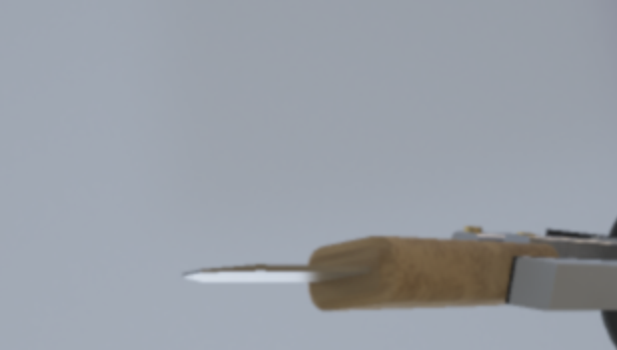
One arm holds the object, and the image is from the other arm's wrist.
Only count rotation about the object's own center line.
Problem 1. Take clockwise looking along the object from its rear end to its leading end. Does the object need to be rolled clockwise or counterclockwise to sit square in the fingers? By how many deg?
counterclockwise, 15 deg
